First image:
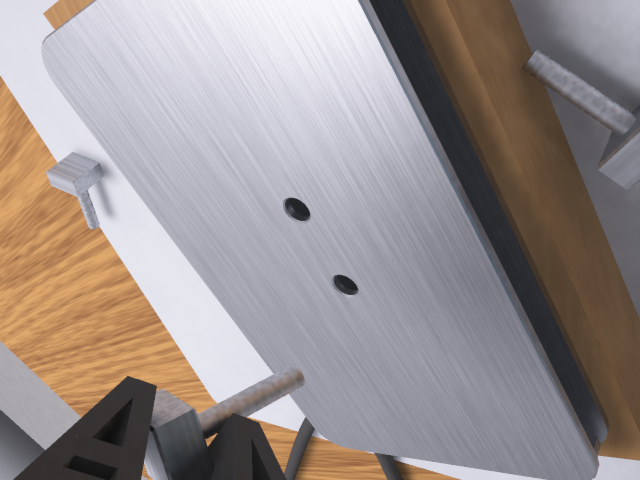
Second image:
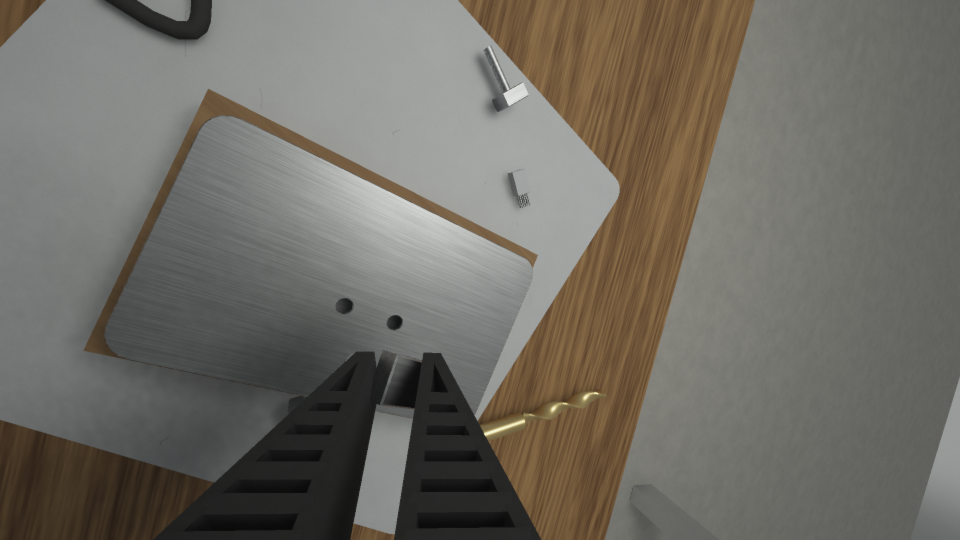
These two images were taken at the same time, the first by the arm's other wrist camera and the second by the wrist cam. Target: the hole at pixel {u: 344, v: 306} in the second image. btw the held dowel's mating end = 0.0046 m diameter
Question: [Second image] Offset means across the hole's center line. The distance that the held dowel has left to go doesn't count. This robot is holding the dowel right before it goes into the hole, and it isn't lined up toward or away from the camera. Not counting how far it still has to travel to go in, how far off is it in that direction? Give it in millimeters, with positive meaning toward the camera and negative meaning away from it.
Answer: -10.7 mm
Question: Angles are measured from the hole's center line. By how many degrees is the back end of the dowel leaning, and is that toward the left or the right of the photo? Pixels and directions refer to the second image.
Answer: 25°, toward the right.
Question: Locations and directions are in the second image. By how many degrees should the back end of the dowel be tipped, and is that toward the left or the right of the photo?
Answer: 25°, toward the left.
